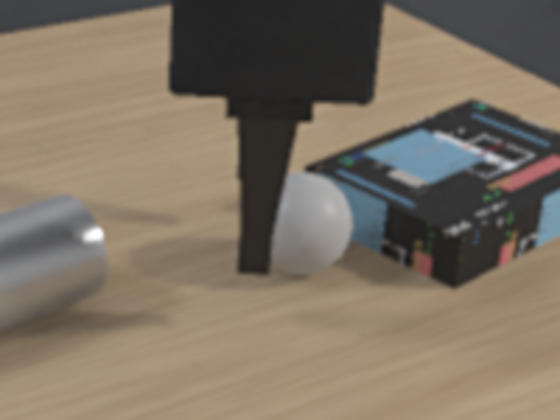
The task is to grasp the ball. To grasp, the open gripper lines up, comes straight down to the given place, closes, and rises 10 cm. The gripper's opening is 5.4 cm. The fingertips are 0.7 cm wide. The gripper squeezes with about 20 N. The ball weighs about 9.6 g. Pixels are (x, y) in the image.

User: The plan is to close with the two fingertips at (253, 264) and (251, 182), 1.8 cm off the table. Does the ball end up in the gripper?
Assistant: No.
